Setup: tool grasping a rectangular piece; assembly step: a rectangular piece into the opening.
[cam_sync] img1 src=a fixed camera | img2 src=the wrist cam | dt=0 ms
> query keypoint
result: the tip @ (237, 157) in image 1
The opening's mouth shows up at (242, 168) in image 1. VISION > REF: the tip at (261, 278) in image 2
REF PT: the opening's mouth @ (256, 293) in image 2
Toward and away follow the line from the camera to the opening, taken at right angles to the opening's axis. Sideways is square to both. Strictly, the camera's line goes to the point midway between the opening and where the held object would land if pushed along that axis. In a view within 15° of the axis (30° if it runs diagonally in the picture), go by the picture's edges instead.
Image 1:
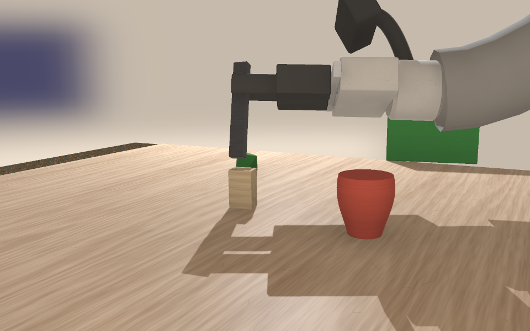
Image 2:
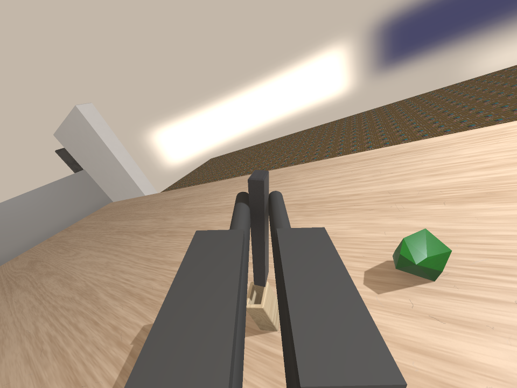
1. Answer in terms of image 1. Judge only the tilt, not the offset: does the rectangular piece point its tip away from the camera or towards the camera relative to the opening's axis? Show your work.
If it were straight, the rectangular piece would be seen about 80° from end-on
It's seen about 100° from end-on
Its rear end leans 100 - 80 = 20° away from the camera, so its tip points towards the camera
So: Towards
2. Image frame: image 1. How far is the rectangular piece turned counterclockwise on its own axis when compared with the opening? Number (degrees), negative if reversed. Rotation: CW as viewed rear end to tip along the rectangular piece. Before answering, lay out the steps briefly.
Across its tip, its midline runs from (231, 157) to (243, 157)
Matched to the opening, that would run from (231, 157) to (243, 157)
So it's rolled about 0°
So: 0
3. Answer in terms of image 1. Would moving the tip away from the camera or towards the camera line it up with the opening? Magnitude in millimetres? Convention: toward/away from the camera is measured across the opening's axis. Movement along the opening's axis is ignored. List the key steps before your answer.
Image 1: tip at (237, 157), opening at (242, 168)
Image 2: tip at (261, 278), opening at (256, 293)
Let g be the gap along the axis, d the offset away from image 1's camera, and s the offset to the right in image 1
s ≈ -3.9 mm
In image 1 it looks 9.6 mm out along the axis: 0.98 g + 0.19 d = 9.6
In image 2 it looks 9.0 mm across the axis (right is positive): 0.92 d - 0.39 s = 9.0
Solving: g = 8.2 mm, d = 8.1 mm
So: Towards, 8.1 mm
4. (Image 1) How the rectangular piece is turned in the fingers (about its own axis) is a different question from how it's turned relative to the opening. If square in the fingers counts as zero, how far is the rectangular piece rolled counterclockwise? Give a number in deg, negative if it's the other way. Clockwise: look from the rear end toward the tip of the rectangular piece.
-14
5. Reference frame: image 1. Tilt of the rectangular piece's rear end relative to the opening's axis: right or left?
Right
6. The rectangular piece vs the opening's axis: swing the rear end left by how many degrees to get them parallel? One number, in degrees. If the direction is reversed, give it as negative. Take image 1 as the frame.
4
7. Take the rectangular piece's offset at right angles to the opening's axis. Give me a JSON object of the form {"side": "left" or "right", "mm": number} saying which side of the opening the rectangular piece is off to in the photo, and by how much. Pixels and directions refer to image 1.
{"side": "left", "mm": 3.9}
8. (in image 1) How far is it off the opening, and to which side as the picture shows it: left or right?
3.9 mm to the left
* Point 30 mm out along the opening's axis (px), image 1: (241, 133)
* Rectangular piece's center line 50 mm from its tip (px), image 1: (240, 100)
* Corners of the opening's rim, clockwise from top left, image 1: (232, 169), (236, 167), (252, 168), (248, 170)
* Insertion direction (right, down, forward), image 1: [0.02, 0.98, 0.19]
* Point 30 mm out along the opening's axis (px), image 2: (239, 267)
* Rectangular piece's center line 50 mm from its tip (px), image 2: (260, 225)
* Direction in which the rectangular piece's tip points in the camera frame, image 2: [0.03, 0.88, 0.48]
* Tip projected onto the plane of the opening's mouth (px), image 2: (265, 285)
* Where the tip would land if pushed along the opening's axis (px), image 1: (237, 167)
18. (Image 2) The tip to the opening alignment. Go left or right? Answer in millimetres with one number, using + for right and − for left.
-8.9
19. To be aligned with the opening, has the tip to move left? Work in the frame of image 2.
Yes
